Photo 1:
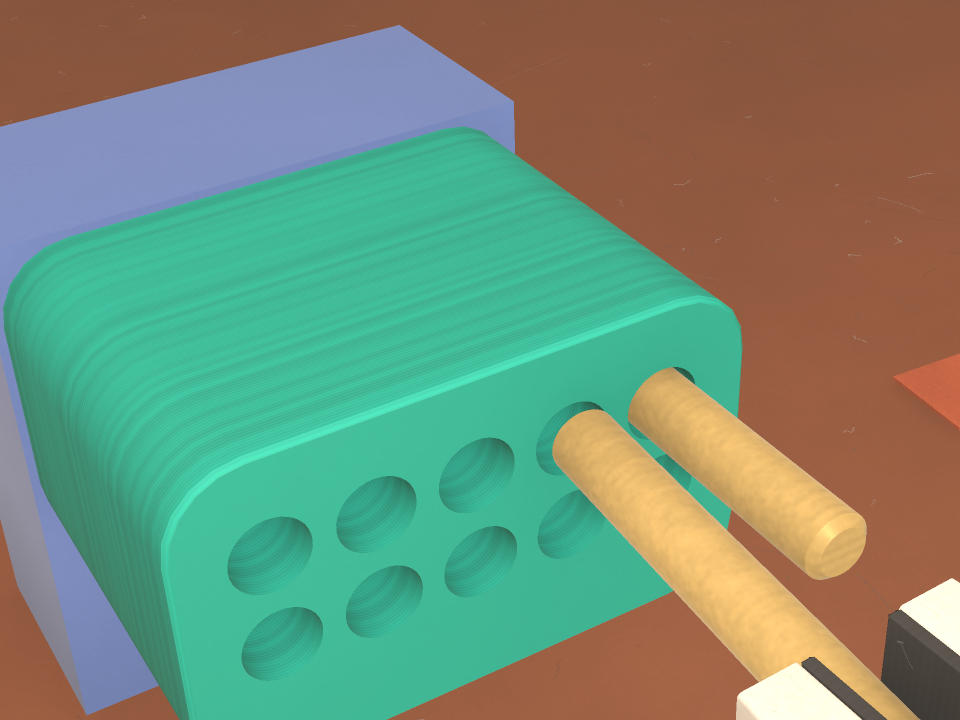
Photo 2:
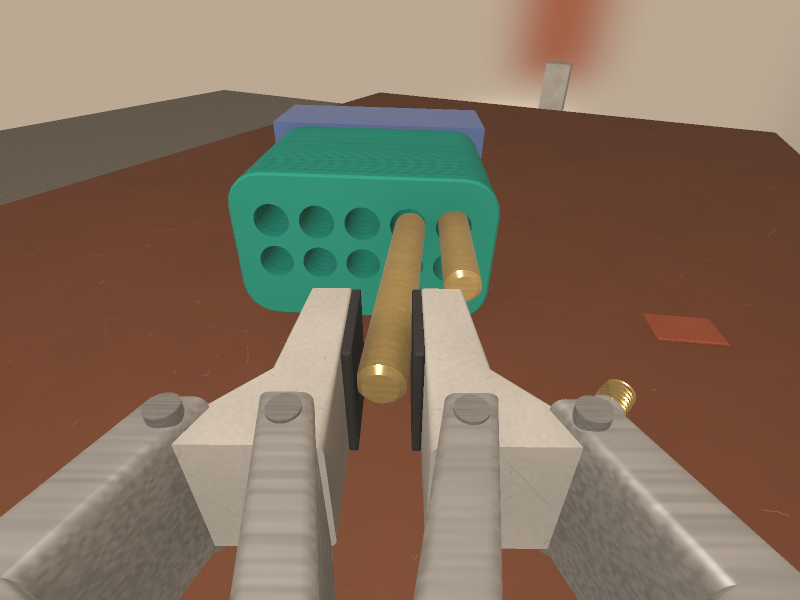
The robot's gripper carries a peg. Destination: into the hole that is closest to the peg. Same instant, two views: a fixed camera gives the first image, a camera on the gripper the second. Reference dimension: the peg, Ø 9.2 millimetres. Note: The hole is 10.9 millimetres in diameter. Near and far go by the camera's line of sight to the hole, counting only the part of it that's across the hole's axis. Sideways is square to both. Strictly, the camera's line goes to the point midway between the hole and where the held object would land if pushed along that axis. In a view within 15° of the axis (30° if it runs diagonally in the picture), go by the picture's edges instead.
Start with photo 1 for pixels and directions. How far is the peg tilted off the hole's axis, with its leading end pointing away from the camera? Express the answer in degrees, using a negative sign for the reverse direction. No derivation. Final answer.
+2

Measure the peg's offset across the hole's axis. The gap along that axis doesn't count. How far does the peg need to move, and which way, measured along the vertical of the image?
0.9 mm toward the bottom

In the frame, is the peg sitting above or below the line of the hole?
Above

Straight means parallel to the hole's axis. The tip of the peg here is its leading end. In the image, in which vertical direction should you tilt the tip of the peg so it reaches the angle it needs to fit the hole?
Down

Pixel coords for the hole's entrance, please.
(572, 438)

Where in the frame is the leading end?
(579, 435)

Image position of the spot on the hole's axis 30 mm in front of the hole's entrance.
(716, 569)

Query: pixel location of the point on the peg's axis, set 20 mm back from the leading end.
(663, 522)

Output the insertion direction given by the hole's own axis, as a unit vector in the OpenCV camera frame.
[-0.51, -0.47, 0.73]

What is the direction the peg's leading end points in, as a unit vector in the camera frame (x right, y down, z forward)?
[-0.45, -0.48, 0.75]

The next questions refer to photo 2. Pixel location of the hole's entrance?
(407, 225)

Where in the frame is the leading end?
(410, 225)

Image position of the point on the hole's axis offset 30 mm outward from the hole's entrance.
(405, 275)

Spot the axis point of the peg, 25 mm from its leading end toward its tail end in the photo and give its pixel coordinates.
(403, 264)

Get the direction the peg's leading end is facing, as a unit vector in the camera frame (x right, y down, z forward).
[0.10, -0.55, 0.83]

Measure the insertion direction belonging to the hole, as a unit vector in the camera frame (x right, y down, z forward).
[0.04, -0.55, 0.83]

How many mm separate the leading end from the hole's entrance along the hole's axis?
0.3 mm

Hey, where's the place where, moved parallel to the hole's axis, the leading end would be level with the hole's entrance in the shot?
(410, 225)

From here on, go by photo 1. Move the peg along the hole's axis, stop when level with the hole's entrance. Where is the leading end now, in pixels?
(577, 434)
